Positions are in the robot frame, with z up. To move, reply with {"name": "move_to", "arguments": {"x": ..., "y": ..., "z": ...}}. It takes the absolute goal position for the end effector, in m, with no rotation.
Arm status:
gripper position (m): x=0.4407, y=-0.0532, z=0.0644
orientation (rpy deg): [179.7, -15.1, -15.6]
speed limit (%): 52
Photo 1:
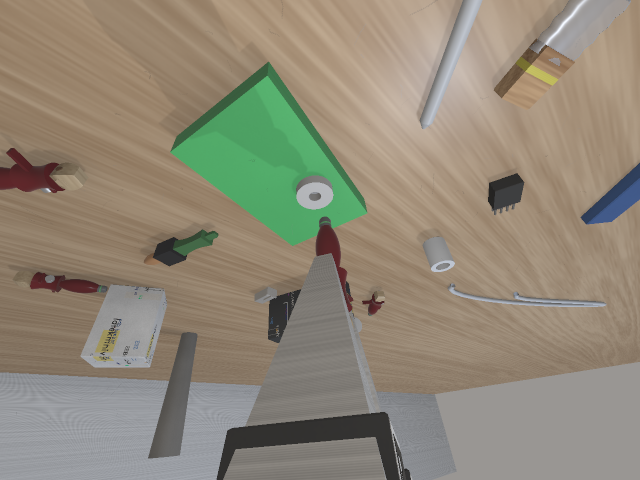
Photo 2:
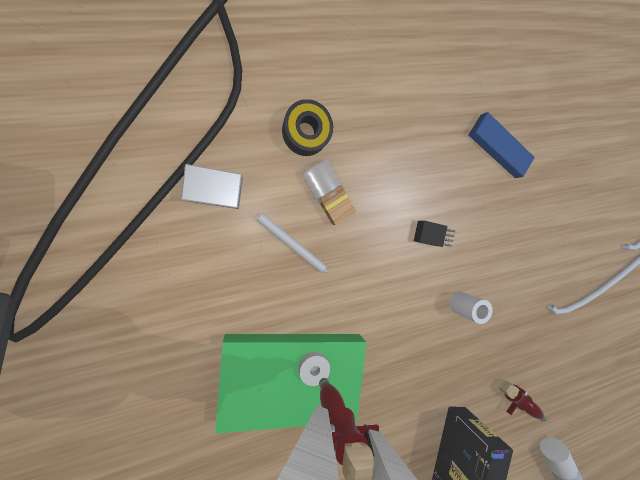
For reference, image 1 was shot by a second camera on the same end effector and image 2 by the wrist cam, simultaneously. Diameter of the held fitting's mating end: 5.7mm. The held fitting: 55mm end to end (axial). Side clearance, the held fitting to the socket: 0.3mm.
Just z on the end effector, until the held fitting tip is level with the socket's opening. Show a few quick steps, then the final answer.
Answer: Now at x=0.4407, y=-0.0532, z=0.0644
Move by x=0.0000, y=0.0000, z=-0.0174
x: 0.4407 + 0.0000 = 0.4407
y: -0.0532 + 0.0000 = -0.0532
z: 0.0644 - 0.0174 = 0.0470
=> {"name": "move_to", "arguments": {"x": 0.4407, "y": -0.0532, "z": 0.0470}}
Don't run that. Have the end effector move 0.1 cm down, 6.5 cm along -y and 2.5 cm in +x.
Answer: {"name": "move_to", "arguments": {"x": 0.4657, "y": -0.1182, "z": 0.0634}}
